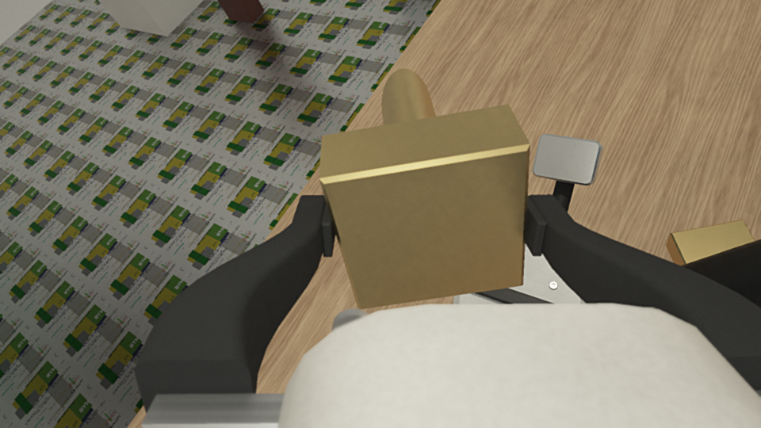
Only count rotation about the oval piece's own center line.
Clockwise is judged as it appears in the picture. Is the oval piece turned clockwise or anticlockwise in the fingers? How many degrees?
Anticlockwise, 9°
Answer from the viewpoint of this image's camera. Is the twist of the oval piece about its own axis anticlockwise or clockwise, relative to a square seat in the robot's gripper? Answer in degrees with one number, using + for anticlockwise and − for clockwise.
9
